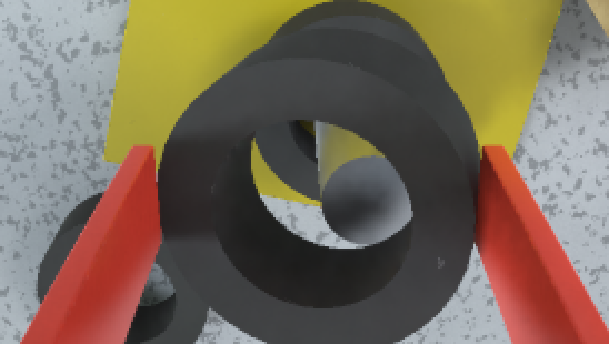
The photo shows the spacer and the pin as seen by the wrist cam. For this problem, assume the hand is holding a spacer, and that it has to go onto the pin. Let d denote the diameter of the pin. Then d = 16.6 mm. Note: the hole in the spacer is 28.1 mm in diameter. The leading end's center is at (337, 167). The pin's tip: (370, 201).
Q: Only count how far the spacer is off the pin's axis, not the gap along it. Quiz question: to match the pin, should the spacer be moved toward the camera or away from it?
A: Away from it

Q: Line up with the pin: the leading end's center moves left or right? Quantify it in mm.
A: Right, 4 mm

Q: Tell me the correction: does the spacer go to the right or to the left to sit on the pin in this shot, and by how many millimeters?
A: To the right, 4 millimeters

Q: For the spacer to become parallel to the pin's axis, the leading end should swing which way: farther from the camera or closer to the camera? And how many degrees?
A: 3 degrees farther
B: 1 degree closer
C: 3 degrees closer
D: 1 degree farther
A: C

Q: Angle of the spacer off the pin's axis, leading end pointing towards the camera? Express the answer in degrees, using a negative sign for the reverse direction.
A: -3

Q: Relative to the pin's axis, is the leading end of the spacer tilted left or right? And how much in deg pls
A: Right, 14 degrees

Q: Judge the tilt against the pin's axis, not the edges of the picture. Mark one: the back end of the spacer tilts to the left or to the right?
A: left
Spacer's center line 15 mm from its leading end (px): (315, 207)
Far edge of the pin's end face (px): (377, 244)
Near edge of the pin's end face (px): (362, 156)
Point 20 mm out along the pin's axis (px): (382, 258)
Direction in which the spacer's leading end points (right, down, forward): [0.22, -0.36, 0.91]
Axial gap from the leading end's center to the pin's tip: 7 mm
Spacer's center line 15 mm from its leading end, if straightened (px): (343, 208)
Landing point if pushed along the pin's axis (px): (335, 152)
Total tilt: 15 degrees
